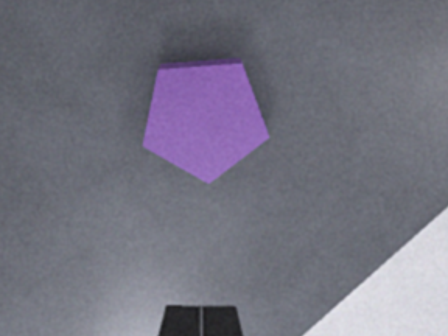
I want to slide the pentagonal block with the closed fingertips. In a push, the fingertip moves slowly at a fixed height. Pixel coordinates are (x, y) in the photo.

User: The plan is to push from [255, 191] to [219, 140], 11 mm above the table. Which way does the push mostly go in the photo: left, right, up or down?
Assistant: up

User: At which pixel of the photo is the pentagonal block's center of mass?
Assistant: [204, 118]

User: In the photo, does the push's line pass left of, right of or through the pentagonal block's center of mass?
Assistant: Through it

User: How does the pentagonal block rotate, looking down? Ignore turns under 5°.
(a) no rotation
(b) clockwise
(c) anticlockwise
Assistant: a
